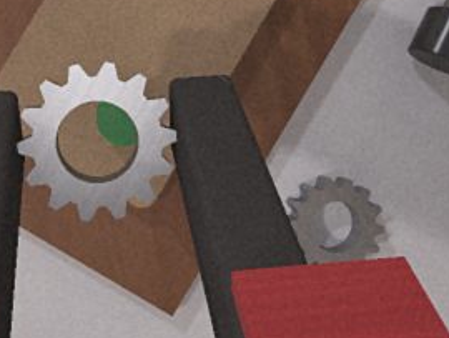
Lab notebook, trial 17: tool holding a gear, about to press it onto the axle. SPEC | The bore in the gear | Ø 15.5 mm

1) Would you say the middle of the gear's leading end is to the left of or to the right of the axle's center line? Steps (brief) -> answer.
Leading end at (97, 137), axle at (124, 118)
Gap along the axis ≈ 34.5 mm
Pushed straight on, it lands at (96, 129)
Its miss has a component of 27.4 px to the left
Scale that way ≈ 4.11 px/mm
Offset = 27.4 / 4.11 = 6.7 mm
Answer: left
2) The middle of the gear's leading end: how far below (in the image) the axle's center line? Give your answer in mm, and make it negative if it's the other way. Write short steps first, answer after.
Leading end at (97, 137), axle at (124, 118)
Gap along the axis ≈ 34.5 mm
Pushed straight on, it lands at (96, 129)
Its miss has a component of 10.9 px toward the bottom of the picture
Scale that way ≈ 4.12 px/mm
Offset = 10.9 / 4.12 = 2.6 mm
Answer: +2.6
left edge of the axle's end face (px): (96, 118)
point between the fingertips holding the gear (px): (95, 120)
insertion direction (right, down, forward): [-0.06, 0.00, 1.00]
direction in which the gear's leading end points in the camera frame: [-0.06, -0.04, 1.00]
